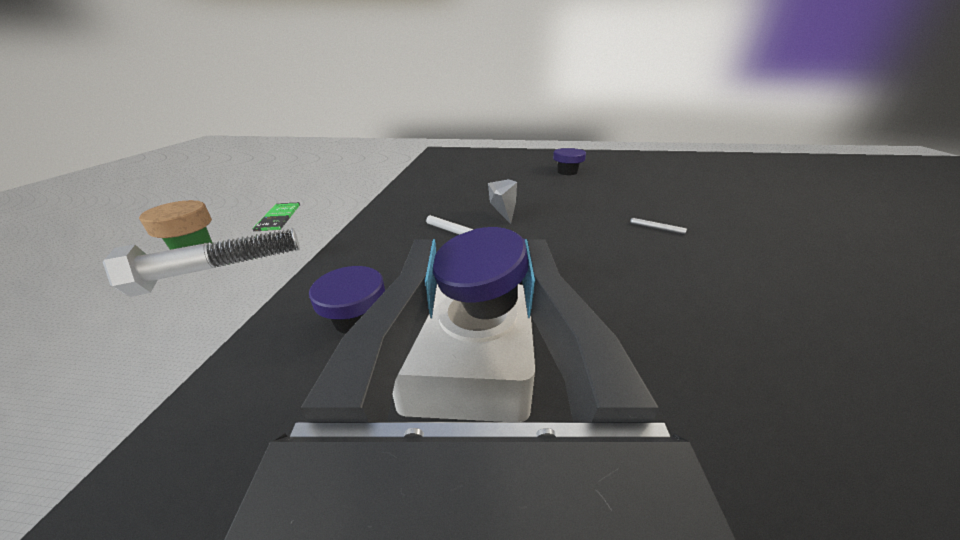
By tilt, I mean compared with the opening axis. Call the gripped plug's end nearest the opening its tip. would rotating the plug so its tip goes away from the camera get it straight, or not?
no
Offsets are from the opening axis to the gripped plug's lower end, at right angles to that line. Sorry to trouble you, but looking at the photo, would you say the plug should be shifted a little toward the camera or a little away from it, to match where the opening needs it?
away
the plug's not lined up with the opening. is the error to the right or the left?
to the right
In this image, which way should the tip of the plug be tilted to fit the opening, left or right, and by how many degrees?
Left, 13 degrees
